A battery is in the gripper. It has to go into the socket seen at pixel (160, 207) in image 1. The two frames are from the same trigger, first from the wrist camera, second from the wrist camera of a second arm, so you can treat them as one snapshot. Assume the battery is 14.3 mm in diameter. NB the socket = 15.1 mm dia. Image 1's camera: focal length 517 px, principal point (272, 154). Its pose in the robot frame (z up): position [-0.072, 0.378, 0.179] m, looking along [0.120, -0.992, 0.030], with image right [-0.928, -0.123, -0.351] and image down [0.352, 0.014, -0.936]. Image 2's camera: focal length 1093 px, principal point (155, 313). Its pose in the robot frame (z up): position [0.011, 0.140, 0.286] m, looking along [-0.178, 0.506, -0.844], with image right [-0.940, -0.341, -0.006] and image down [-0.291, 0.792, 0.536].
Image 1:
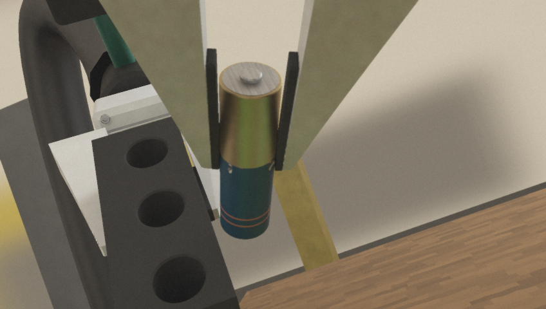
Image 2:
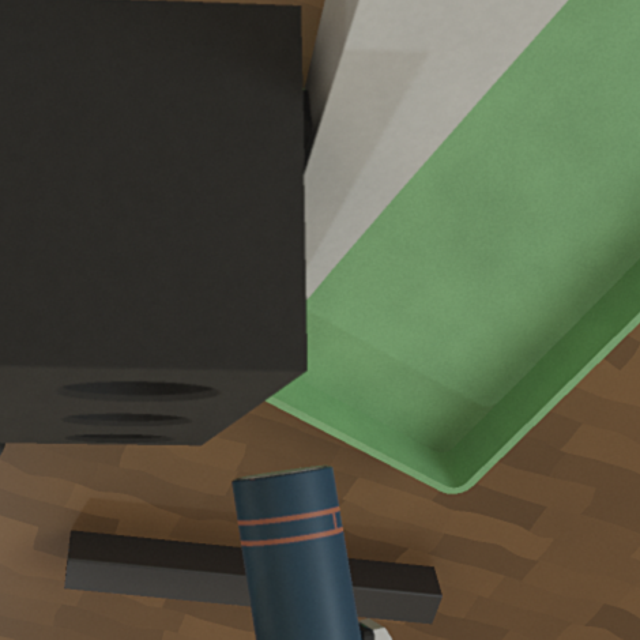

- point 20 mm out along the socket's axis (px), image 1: (143, 162)
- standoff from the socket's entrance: 4.9 mm
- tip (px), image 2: (281, 471)
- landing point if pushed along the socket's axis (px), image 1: (247, 231)
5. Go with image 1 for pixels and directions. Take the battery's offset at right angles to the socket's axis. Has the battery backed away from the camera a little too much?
No
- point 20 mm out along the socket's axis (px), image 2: (124, 589)
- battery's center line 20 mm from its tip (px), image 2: (304, 616)
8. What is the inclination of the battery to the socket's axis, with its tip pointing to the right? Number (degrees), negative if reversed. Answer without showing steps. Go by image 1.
-9.0
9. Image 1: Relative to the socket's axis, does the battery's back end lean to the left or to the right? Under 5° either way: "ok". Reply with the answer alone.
right
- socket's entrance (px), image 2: (126, 420)
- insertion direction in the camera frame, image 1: [0.10, 0.72, 0.69]
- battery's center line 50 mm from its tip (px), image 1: (250, 78)
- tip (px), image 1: (244, 220)
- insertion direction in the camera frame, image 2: [0.01, -0.98, 0.19]
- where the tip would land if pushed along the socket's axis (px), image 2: (280, 436)
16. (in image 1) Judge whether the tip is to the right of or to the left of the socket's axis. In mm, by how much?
right, 22.9 mm
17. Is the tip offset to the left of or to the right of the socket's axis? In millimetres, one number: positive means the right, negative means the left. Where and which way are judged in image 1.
+22.9
